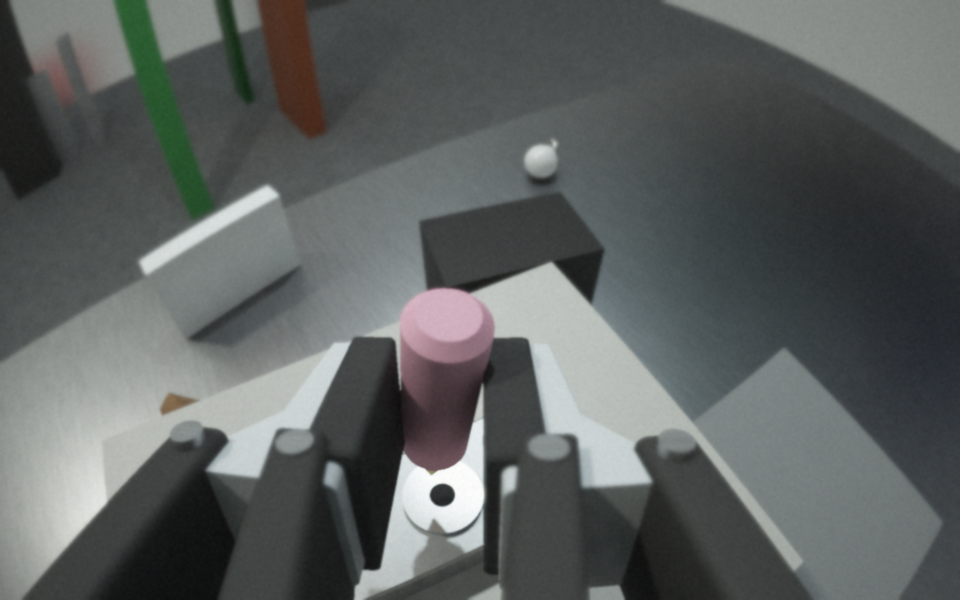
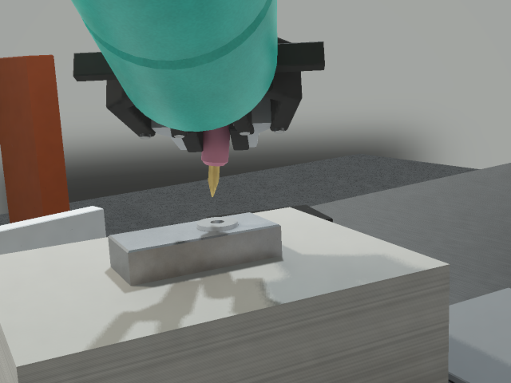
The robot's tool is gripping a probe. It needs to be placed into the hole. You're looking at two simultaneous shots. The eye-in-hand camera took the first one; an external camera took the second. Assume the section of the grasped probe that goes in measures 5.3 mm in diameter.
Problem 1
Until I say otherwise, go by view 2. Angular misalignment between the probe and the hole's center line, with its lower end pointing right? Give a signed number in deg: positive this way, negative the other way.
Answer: -7
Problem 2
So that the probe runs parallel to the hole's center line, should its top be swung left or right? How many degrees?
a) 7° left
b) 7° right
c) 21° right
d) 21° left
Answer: a
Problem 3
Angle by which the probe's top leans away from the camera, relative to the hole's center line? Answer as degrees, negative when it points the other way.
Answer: -1
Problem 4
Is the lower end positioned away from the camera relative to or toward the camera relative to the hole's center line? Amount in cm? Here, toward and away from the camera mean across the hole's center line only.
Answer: Away, 0.06 cm
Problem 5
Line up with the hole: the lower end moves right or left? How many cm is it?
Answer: Right, 0.17 cm
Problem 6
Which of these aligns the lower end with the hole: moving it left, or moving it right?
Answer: Right
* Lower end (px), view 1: (431, 474)
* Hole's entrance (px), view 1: (442, 494)
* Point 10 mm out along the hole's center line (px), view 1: (439, 480)
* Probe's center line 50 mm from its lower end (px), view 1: (444, 347)
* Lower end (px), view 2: (212, 196)
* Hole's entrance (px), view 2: (217, 221)
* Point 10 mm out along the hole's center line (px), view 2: (216, 202)
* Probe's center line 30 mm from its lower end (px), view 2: (216, 136)
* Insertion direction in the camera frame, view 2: [0.05, 0.98, 0.20]
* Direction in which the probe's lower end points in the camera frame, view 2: [-0.08, 0.97, 0.21]
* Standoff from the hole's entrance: 1.27 cm
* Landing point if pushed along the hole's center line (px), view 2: (213, 221)
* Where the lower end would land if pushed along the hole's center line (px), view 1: (435, 493)
